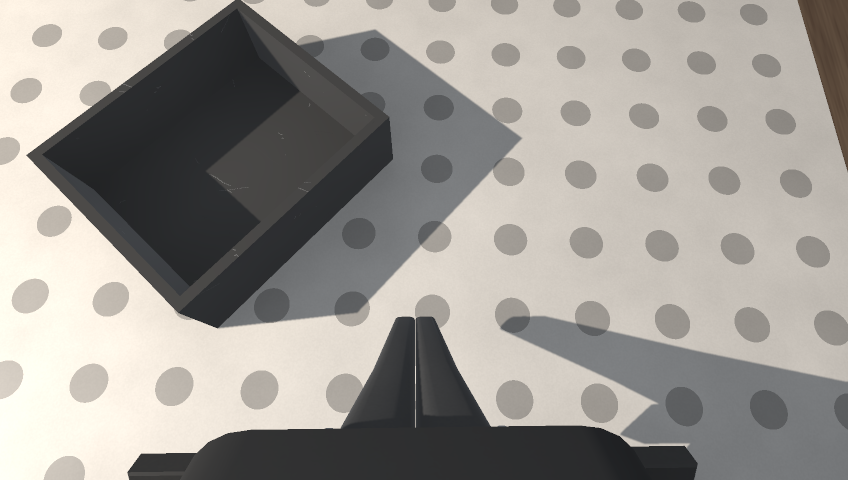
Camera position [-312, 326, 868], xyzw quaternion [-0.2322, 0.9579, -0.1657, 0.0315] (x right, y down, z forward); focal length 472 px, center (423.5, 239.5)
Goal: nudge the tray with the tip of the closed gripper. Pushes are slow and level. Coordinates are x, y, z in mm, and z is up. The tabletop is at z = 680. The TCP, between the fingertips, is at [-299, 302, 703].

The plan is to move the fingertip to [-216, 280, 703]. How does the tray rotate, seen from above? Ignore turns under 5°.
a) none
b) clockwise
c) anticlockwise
a

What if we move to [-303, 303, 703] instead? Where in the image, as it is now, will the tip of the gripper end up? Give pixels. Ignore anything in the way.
[422, 330]

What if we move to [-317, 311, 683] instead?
[446, 374]

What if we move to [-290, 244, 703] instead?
[463, 179]
